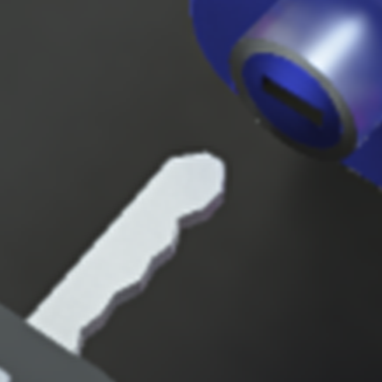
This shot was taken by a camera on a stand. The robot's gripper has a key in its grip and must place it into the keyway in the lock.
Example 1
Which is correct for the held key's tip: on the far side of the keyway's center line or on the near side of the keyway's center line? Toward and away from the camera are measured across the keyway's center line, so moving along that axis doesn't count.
Far side
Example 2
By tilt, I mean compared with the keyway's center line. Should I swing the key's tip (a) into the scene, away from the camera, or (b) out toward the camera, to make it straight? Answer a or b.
a
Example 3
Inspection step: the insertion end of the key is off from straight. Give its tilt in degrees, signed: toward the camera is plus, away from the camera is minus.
5°
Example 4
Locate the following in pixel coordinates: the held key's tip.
(215, 164)
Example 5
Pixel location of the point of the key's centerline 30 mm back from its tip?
(56, 345)
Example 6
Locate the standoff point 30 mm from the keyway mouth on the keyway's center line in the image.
(131, 270)
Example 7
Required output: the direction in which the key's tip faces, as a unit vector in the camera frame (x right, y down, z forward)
[0.64, -0.65, 0.40]
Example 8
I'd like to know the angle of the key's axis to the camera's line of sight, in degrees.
67°
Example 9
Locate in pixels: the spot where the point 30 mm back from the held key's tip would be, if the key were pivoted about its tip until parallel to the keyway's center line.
(55, 333)
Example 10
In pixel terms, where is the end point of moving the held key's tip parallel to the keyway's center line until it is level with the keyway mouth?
(247, 131)
